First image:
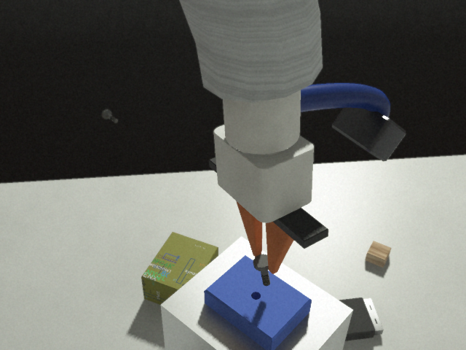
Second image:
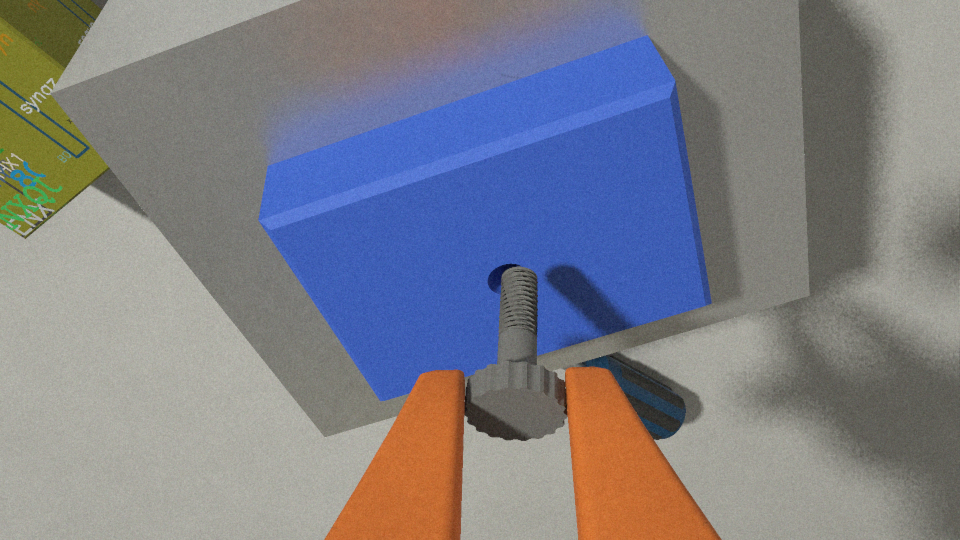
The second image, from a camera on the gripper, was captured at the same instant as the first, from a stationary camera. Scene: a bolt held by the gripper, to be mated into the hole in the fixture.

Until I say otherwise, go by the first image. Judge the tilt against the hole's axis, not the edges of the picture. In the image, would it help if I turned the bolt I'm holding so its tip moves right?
No

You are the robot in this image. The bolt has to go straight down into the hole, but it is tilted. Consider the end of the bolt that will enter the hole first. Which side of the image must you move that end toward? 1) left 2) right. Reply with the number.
1

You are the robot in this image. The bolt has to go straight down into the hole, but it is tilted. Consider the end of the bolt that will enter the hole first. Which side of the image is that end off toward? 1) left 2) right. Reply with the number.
2

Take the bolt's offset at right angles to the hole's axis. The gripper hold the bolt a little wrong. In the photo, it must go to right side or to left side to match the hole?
Left side

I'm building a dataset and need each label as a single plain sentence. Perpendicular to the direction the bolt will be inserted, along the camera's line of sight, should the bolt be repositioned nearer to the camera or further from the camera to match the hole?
It should be repositioned nearer to the camera.

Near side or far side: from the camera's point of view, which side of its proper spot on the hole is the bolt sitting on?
Far side

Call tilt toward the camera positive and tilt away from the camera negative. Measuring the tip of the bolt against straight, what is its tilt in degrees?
+3°

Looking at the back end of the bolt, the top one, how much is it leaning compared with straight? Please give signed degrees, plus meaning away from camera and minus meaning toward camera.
+3°
